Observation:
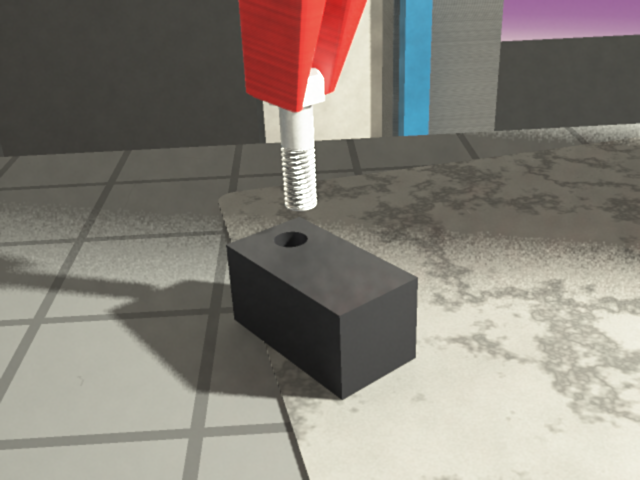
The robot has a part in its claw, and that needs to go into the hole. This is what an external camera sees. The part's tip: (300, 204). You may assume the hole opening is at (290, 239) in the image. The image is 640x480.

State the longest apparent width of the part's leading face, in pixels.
31 px
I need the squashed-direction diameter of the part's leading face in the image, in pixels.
13 px
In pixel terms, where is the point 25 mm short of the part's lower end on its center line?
(296, 126)
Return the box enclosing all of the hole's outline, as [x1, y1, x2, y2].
[273, 231, 307, 247]
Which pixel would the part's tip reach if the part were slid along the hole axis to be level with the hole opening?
(302, 230)
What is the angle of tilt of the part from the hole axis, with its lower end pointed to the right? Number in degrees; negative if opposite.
0
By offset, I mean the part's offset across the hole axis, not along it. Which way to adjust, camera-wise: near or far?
Near.
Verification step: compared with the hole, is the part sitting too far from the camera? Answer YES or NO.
YES
